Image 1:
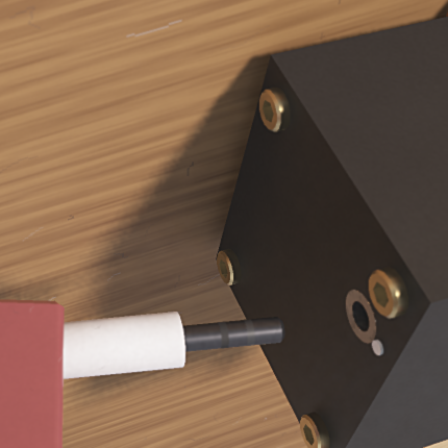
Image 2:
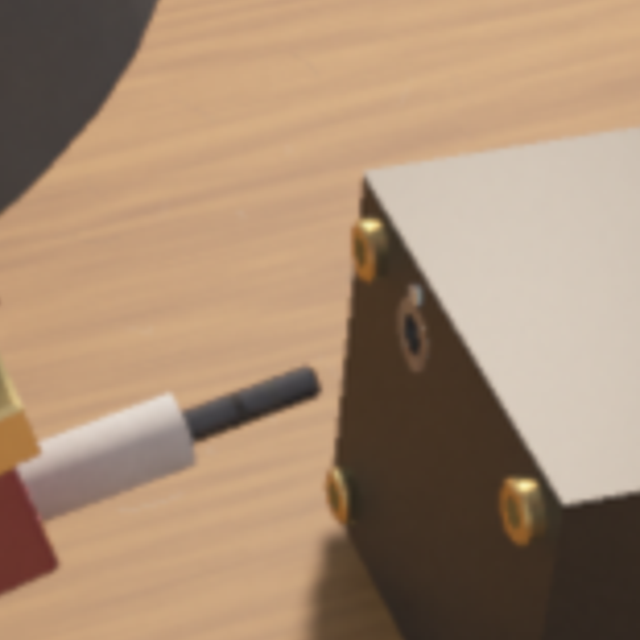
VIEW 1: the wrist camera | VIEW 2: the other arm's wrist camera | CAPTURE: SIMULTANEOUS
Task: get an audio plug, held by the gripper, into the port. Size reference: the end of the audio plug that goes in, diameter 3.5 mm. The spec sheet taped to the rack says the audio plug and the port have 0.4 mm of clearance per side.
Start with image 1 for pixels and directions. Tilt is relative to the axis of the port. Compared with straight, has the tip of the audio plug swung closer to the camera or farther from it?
closer
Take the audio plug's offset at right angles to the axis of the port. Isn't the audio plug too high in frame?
Yes
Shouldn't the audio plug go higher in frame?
No
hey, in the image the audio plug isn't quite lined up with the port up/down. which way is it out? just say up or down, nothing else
up
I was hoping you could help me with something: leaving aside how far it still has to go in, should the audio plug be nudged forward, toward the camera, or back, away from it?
forward
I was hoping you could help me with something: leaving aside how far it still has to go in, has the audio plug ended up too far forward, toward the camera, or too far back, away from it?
back
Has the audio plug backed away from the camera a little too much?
Yes
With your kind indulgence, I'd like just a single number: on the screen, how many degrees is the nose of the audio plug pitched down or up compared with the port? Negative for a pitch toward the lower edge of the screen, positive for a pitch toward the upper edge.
-10°
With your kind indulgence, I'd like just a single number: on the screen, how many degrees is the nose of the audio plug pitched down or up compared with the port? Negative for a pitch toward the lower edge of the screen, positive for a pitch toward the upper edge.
-10°
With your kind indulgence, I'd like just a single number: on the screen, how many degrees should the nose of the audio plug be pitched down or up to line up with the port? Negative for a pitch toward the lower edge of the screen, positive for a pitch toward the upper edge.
+10°
